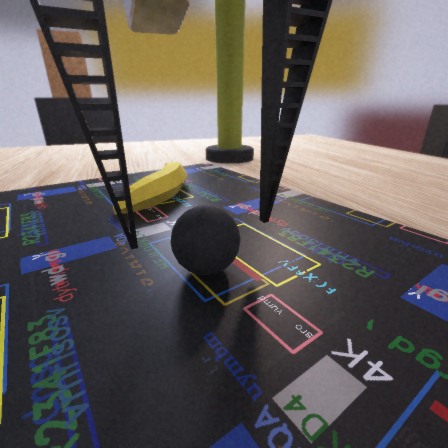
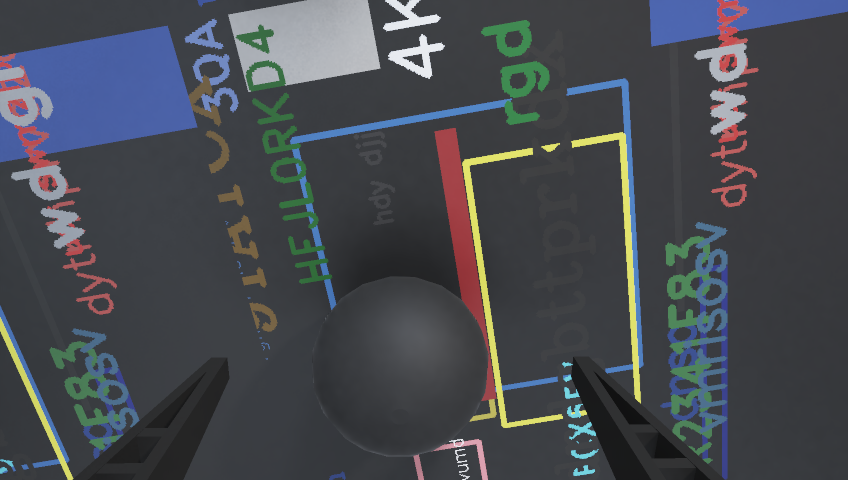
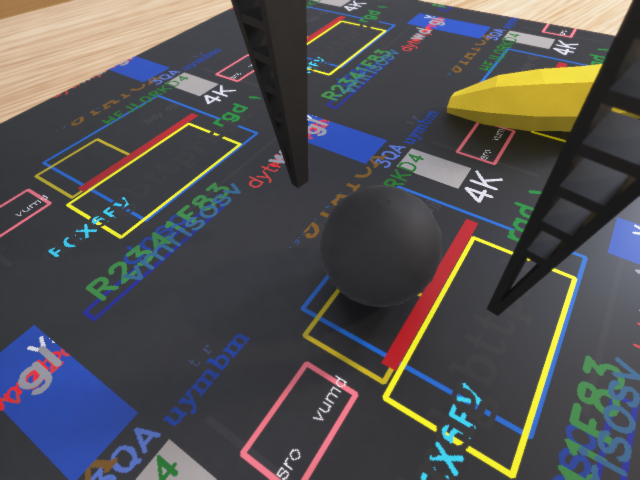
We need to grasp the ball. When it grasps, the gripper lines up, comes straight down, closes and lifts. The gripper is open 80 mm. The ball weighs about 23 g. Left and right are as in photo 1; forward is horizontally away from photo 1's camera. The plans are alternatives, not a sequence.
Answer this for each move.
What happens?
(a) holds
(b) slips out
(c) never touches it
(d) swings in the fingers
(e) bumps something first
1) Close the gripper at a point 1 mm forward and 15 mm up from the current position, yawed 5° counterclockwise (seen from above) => b
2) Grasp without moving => a
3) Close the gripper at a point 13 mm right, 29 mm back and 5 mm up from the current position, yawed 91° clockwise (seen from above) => e
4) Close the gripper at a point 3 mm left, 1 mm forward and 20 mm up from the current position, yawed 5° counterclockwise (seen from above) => c
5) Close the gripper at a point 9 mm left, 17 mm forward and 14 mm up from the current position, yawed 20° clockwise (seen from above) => c
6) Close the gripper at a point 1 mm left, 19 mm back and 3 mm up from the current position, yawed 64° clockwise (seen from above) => b
